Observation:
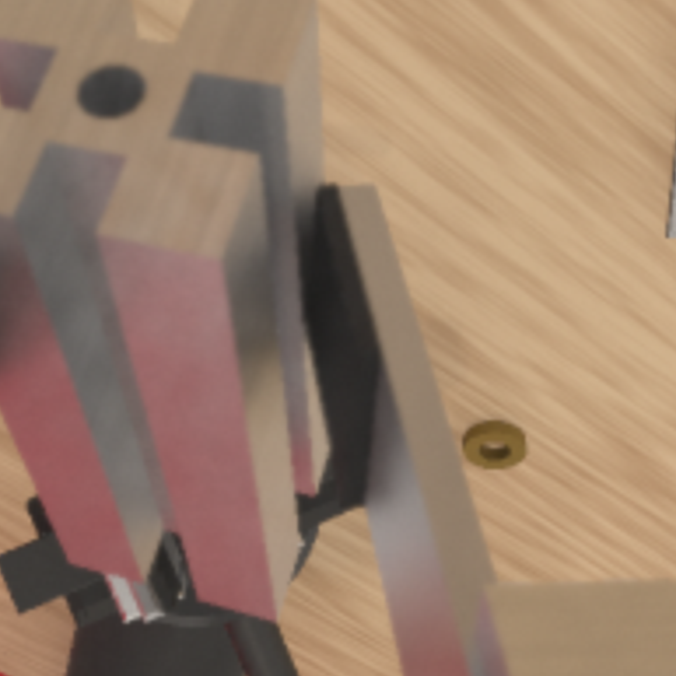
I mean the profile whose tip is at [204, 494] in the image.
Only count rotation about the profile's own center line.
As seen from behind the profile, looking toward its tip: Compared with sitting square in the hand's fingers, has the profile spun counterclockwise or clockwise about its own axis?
clockwise

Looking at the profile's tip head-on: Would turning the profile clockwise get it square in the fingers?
yes
